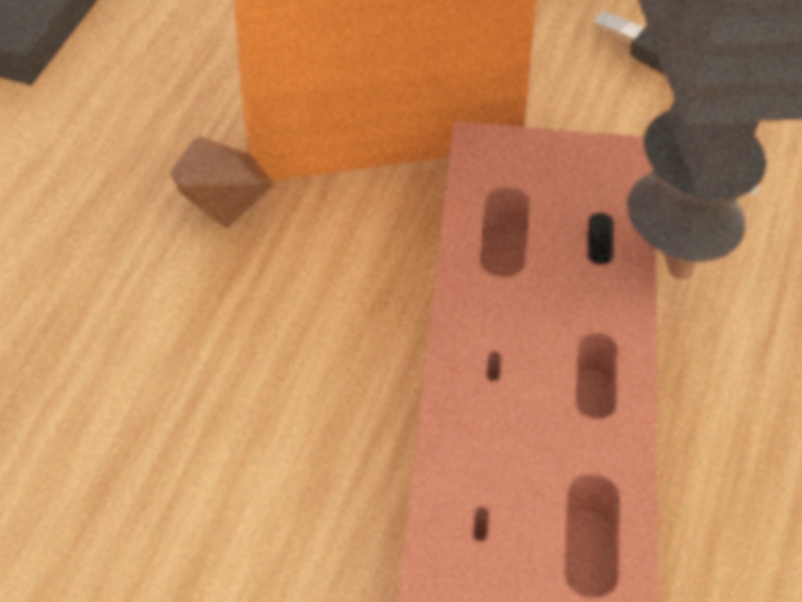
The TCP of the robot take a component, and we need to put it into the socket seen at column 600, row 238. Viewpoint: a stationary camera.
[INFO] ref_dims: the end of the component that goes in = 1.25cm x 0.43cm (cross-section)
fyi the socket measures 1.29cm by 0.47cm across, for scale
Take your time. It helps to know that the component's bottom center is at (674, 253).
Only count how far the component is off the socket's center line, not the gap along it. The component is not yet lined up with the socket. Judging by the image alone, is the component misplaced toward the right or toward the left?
Toward the right
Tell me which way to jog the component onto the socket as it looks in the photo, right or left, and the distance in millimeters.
Left, 13 millimeters
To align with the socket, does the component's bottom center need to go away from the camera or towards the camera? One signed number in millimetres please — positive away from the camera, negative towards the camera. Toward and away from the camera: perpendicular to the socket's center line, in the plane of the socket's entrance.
2
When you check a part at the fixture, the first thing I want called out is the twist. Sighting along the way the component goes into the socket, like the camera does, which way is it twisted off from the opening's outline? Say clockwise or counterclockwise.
counterclockwise
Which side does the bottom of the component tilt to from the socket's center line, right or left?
Left
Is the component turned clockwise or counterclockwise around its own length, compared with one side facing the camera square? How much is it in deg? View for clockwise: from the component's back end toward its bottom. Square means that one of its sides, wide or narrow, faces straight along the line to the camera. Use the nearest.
26.2° counterclockwise
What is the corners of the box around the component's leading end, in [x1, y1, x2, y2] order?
[657, 228, 691, 279]
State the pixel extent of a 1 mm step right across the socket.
5.8
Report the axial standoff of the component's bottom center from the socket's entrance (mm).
1
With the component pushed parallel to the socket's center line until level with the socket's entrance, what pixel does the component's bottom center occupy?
(673, 259)
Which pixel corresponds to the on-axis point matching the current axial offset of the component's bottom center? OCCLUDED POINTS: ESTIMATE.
(601, 232)
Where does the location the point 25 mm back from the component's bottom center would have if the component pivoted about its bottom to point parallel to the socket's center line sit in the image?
(696, 144)
